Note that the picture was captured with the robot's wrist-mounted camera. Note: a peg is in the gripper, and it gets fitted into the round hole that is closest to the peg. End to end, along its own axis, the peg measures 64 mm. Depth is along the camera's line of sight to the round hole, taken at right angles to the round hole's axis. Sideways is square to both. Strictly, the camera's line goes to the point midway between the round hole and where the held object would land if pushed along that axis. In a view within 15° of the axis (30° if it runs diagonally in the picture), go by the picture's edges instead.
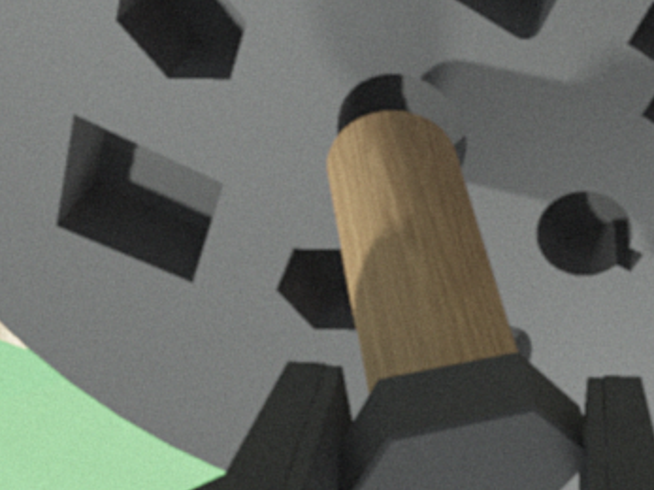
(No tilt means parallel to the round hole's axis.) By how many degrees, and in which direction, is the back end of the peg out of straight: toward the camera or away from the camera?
5°, away from the camera

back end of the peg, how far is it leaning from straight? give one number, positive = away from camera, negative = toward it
+5°

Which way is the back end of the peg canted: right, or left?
It's canted right.

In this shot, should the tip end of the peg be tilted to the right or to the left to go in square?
It should be tilted to the right.

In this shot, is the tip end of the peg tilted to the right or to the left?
It's tilted to the left.

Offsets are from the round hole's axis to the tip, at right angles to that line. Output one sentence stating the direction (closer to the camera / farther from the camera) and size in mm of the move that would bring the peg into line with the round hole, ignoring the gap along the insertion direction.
Move it 2.8 mm farther from the camera.

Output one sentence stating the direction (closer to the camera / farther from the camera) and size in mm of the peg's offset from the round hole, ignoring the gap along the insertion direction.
The peg is 2.8 mm closer to the camera.

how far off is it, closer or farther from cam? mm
closer, 2.8 mm
